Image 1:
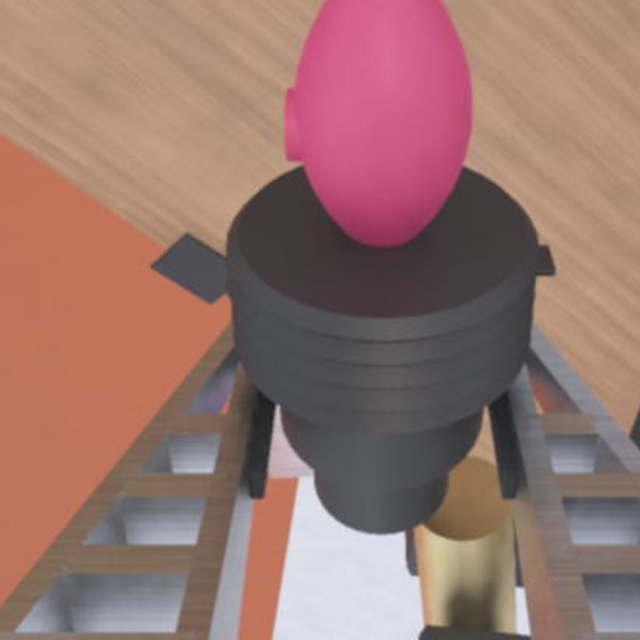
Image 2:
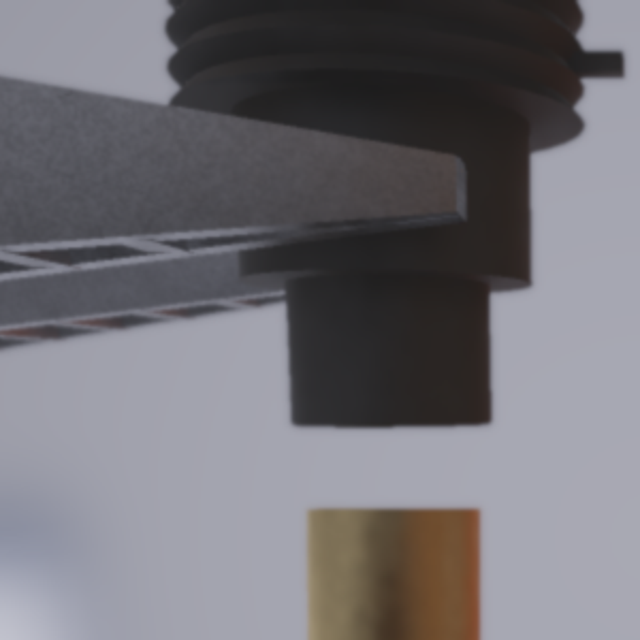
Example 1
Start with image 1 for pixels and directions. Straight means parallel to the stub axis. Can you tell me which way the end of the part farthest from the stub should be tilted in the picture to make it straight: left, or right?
Left

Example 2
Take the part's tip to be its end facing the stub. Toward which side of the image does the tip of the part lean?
Left

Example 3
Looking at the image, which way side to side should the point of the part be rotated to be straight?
Right

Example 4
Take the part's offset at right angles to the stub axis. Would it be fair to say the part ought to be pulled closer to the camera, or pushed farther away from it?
pushed

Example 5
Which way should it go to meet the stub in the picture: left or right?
Right
